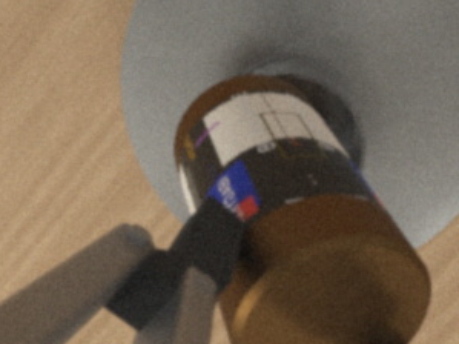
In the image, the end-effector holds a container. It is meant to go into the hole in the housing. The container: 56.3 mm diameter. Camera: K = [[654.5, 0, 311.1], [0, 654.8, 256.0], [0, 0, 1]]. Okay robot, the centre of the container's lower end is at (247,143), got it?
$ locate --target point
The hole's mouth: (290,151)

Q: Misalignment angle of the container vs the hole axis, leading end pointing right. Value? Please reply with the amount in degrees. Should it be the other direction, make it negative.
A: -17
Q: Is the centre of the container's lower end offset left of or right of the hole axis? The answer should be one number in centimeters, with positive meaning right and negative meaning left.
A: -1.59
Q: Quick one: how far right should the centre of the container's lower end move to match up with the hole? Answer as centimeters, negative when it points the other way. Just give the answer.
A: 1.59
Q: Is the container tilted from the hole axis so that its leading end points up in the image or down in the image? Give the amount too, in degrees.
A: 15° up
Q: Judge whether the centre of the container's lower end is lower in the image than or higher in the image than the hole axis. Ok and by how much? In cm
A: 0.77 cm higher
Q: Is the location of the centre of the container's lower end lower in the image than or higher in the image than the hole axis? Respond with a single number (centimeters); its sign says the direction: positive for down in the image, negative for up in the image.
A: -0.77
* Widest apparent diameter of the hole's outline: 143 px
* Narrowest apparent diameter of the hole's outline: 140 px
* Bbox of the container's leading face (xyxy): [178, 78, 312, 201]
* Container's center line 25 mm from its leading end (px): (264,176)
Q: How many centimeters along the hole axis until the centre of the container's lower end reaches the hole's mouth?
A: Can't tell exactly from nearly end-on: about 0.00 to 2.30 cm. A look from the side would help.
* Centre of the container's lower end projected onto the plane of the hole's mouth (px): (250,132)
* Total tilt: 23°
